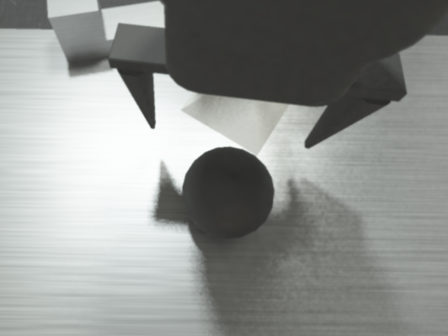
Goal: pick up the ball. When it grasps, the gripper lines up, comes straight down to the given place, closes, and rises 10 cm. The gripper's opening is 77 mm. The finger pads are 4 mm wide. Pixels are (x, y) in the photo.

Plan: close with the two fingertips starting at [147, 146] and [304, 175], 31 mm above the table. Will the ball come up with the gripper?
No.
